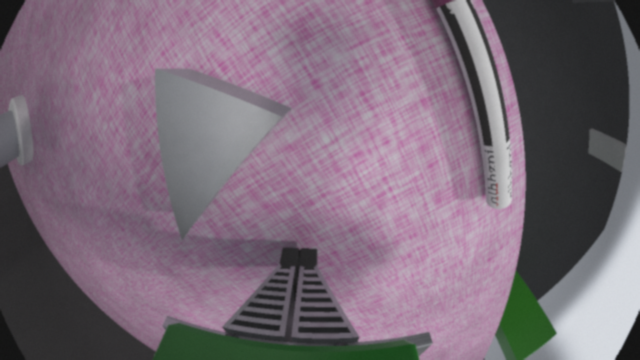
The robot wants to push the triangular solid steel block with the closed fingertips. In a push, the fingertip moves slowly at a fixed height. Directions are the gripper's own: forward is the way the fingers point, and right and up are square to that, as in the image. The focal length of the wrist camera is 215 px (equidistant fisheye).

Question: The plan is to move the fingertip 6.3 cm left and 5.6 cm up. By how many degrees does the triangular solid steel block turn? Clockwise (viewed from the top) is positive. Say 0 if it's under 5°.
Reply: 57
